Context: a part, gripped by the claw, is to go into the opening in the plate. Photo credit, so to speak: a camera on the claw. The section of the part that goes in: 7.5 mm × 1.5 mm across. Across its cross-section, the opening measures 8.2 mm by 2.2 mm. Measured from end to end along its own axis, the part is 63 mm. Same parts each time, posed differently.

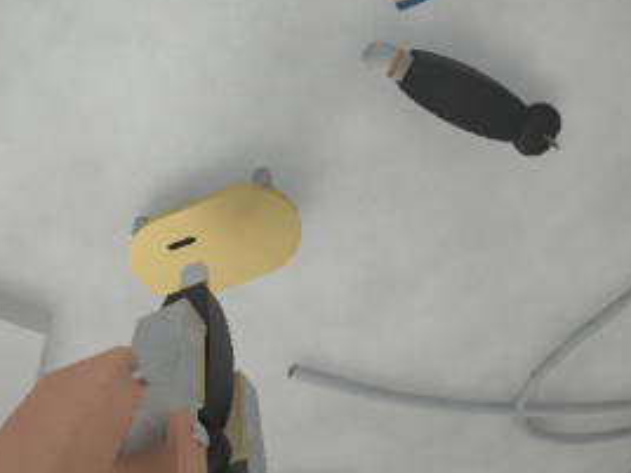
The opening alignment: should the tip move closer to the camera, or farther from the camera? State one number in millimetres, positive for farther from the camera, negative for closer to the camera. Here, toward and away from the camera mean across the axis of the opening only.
2.3

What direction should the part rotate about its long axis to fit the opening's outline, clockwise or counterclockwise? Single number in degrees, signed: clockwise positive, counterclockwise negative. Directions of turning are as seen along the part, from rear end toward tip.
0

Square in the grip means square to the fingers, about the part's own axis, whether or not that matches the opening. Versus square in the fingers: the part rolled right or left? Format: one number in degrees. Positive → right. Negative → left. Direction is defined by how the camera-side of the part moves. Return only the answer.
4

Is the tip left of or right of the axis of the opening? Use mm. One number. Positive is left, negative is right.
-3.9

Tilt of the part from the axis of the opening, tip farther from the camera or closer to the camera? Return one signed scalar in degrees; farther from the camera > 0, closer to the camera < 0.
-7

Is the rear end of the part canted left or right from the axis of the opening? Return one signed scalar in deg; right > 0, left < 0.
4
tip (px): [194, 263]

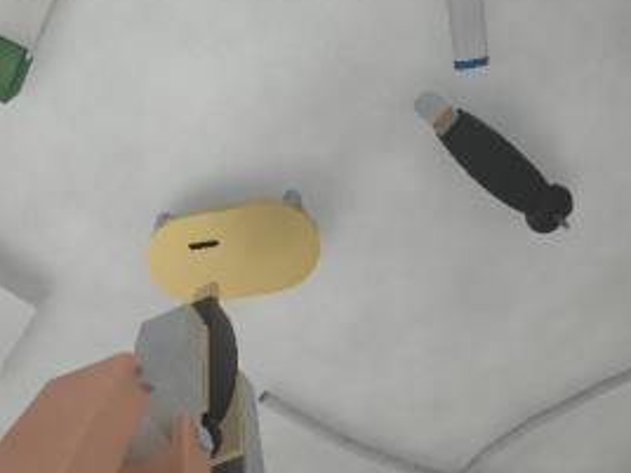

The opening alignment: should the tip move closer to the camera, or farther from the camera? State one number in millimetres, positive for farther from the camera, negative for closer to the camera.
-3.5

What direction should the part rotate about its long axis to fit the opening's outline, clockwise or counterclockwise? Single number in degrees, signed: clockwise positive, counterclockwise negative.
18

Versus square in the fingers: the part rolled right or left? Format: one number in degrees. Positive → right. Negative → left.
0

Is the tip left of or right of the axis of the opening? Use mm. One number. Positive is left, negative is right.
-3.0

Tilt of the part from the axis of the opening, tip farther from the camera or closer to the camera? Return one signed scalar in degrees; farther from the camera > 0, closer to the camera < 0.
-2

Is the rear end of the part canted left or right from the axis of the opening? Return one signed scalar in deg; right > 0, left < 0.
0
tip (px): [207, 285]

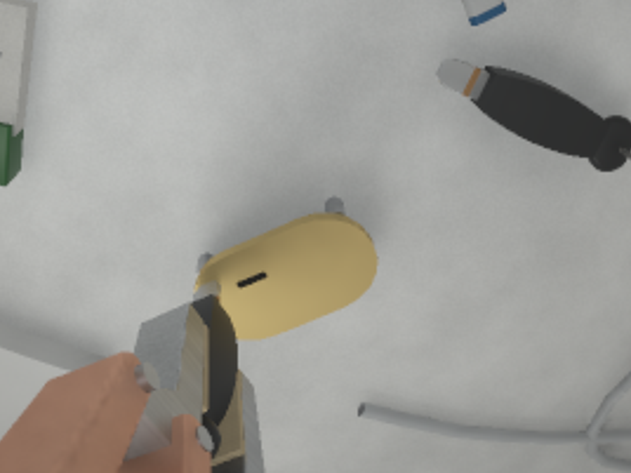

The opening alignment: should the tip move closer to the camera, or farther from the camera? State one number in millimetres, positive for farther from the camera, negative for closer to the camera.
-2.1

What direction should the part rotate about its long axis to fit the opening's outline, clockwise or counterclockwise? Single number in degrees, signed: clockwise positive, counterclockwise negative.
2

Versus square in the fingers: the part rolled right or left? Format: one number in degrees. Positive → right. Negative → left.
0

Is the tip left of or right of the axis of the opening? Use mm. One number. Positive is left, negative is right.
10.7

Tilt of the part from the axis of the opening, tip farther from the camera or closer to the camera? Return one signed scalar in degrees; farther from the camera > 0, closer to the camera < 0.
-1

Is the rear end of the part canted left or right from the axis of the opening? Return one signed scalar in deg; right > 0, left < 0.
0
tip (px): [208, 283]

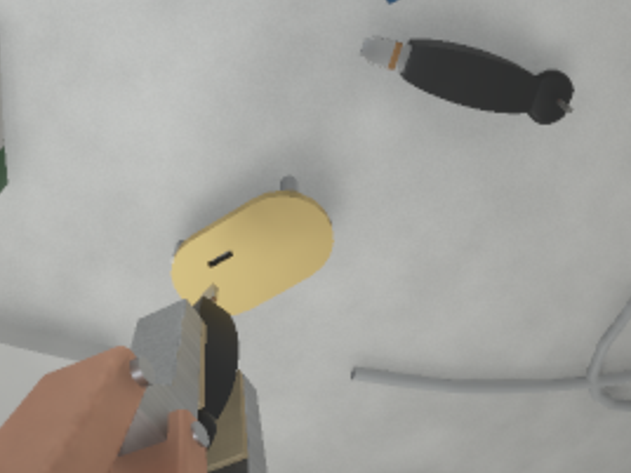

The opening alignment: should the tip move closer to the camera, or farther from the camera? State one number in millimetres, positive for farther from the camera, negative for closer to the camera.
0.3

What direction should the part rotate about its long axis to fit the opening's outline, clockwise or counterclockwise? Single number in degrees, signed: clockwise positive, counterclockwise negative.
15

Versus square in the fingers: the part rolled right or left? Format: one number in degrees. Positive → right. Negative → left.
-21

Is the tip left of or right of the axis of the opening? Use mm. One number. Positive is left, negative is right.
1.8

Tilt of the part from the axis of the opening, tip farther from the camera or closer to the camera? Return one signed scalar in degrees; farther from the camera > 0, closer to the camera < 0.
2

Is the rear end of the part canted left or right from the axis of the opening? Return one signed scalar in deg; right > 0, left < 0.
0
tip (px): [208, 289]

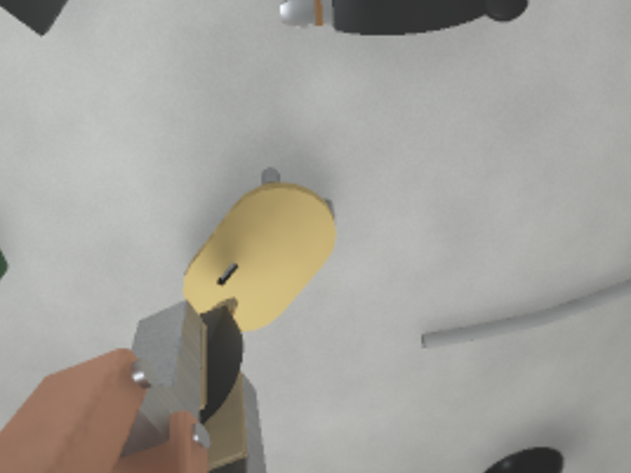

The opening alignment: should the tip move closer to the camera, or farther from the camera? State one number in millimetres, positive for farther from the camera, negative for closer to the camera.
-4.0

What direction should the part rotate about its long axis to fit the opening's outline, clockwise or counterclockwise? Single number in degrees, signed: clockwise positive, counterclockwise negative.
-29

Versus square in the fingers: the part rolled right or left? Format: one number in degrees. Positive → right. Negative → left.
2

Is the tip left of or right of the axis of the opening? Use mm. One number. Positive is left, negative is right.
-0.7

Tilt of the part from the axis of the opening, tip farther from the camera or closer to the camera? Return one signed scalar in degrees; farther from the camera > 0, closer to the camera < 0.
6

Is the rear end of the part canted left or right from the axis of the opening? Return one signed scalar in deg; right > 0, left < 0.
-9
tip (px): [227, 300]

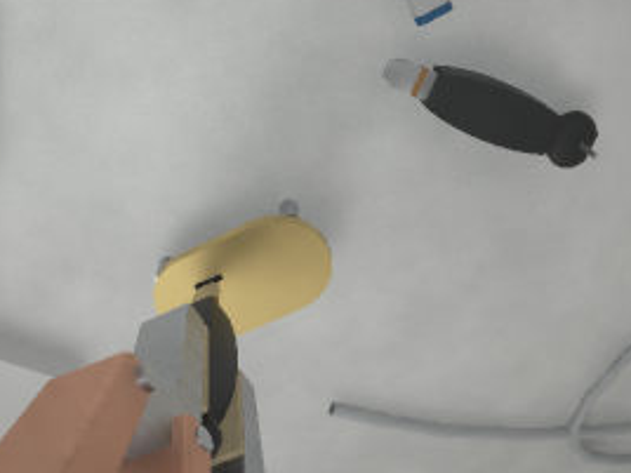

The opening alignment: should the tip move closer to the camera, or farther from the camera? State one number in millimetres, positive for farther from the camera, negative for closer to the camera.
0.0

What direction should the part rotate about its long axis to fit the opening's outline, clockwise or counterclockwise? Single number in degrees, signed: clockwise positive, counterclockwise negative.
0

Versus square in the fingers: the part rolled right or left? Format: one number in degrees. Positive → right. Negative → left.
0

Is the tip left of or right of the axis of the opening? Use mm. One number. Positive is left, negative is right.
0.0

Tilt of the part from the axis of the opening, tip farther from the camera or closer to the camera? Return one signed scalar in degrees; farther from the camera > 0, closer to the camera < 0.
0

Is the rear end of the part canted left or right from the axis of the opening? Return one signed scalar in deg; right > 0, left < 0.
0
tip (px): [207, 285]

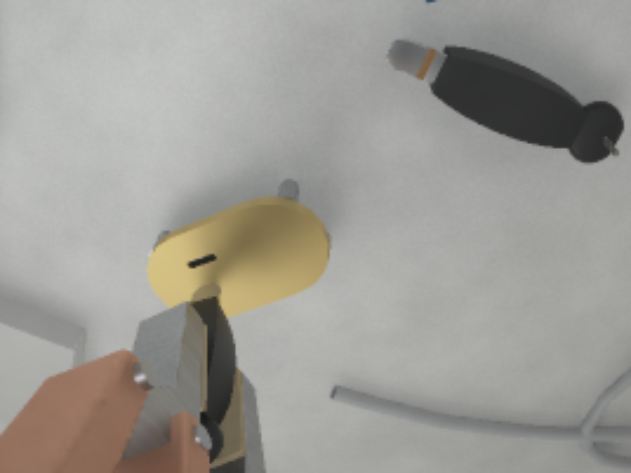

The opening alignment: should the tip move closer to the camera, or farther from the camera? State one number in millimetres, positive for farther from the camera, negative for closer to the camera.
-6.5

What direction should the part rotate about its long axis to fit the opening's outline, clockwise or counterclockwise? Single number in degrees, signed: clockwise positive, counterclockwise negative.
-9

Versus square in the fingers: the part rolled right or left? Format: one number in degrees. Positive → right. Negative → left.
9

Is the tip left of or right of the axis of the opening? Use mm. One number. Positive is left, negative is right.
-3.4

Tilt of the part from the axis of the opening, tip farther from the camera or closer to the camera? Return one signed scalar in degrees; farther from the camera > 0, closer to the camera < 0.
6

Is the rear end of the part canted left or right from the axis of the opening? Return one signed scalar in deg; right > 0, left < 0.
5
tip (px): [207, 285]

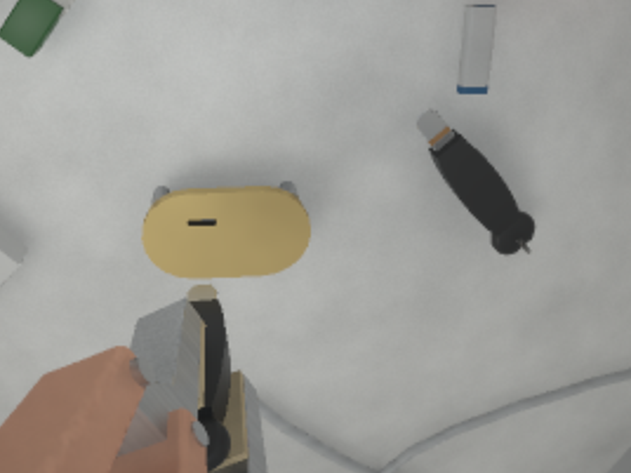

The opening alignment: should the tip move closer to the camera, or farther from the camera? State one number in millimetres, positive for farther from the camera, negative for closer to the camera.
-6.4

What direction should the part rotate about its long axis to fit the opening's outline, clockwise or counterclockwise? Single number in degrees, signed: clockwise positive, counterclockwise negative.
6

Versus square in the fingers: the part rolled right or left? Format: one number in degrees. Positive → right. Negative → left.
23

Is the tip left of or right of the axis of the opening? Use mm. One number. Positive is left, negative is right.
-0.5

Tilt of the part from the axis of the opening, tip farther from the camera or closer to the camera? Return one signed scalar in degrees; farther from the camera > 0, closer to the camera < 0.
0

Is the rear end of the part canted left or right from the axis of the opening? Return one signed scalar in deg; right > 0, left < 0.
-3
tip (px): [202, 286]
